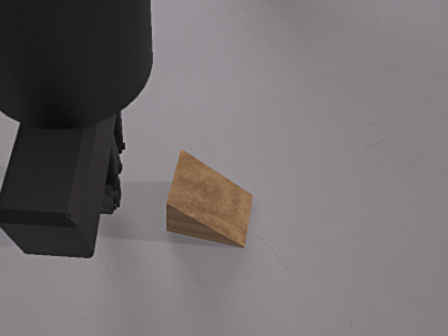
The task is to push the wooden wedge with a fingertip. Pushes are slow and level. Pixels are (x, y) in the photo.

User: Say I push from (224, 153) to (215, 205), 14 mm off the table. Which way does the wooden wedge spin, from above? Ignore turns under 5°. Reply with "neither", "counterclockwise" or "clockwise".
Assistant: clockwise
